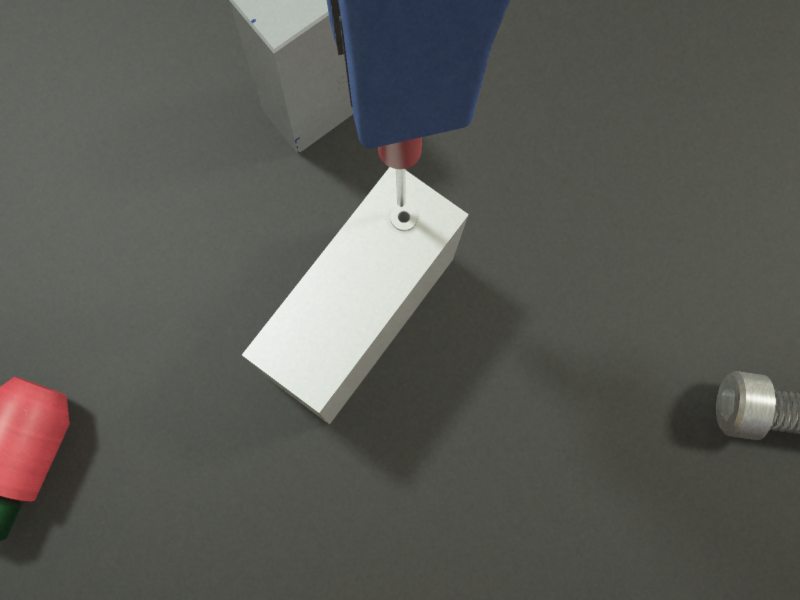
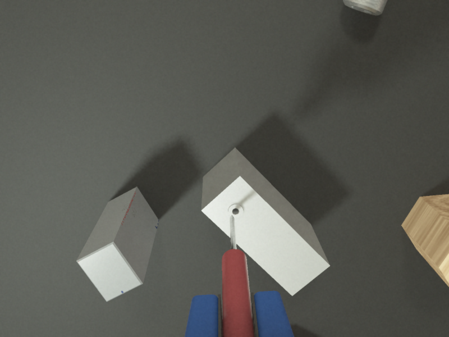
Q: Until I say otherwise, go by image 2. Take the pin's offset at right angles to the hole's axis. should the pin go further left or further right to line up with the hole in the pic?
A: further right
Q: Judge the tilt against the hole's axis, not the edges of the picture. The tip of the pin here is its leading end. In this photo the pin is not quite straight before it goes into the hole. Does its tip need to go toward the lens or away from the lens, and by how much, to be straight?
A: Away from the lens, 2°
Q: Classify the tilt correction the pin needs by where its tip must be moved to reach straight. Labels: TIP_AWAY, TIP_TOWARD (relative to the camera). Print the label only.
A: TIP_AWAY
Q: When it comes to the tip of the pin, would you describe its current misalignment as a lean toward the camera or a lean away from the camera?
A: Toward
